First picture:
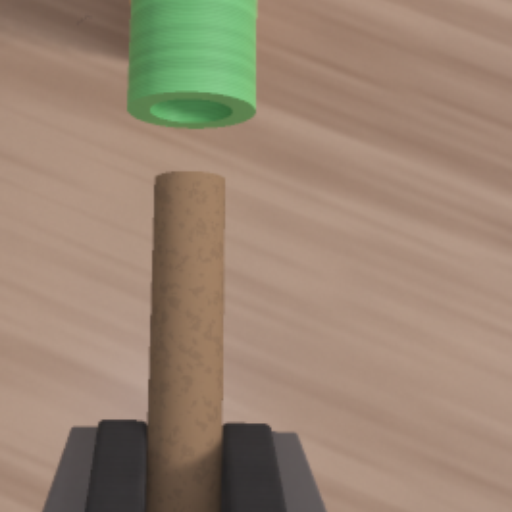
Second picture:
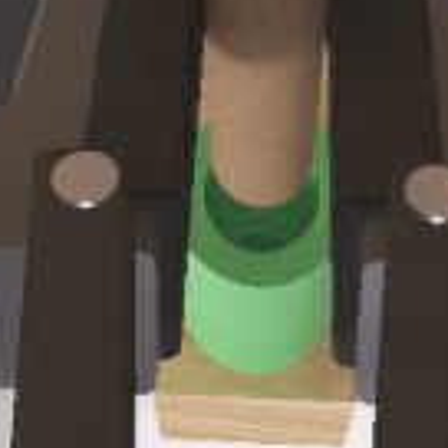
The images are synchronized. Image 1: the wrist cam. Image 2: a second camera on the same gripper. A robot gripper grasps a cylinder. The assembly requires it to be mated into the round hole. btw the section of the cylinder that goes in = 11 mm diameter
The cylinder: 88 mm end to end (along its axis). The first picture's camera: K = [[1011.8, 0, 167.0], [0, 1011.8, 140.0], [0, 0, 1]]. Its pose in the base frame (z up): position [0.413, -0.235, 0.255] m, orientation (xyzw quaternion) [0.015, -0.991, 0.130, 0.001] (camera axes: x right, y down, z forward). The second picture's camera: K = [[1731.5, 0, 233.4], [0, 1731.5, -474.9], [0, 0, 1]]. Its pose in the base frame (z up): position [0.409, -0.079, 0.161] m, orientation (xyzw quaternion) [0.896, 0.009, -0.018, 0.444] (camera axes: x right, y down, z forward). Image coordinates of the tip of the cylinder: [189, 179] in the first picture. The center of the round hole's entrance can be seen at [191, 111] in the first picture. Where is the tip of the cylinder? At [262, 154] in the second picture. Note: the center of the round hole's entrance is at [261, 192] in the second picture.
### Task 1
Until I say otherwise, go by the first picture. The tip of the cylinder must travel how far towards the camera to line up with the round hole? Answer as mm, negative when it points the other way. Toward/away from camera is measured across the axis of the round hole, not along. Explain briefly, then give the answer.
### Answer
The first picture: tip at [189, 179], round hole at [191, 111]
The second picture: tip at [262, 154], round hole at [261, 192]
Let g be the gap along the axis, d the offset away from the first picture's camera, and s the offset to the right in the first picture
s ≈ 0.1 mm
In the first picture it looks 10.6 mm out along the axis: 0.96 g + 0.29 d = 10.6
In the second picture it looks 3.9 mm out along the axis: 0.28 g + 0.96 d - 0.03 s = 3.9
Solving: g = 10.8 mm, d = 0.9 mm
=> 0.9
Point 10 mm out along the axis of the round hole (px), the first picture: [189, 173]
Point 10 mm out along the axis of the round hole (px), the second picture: [262, 164]
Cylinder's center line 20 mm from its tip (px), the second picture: [264, 90]
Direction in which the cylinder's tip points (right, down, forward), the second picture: [0.00, 0.60, 0.80]
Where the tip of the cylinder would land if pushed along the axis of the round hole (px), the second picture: [261, 184]
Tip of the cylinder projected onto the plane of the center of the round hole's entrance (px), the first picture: [191, 112]
